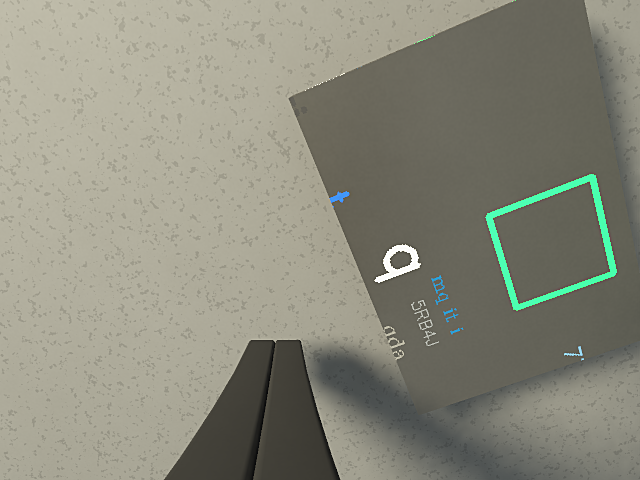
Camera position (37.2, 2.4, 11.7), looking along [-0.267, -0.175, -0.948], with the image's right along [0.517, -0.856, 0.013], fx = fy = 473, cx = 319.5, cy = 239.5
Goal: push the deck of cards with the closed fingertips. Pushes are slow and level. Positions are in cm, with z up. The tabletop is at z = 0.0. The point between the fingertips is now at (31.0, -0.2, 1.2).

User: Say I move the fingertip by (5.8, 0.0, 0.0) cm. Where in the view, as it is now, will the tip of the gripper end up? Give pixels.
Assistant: (403, 162)

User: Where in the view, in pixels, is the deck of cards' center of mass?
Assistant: (474, 217)

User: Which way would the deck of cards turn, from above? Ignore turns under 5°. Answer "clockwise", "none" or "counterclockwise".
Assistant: clockwise

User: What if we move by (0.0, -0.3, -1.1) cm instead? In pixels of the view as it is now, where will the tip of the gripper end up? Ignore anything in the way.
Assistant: (288, 341)

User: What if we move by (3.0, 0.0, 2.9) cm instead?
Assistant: (345, 323)

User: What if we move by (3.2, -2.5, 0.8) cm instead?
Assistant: (438, 321)

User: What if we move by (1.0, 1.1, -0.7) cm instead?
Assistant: (259, 294)

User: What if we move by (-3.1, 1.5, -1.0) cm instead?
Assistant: (179, 395)
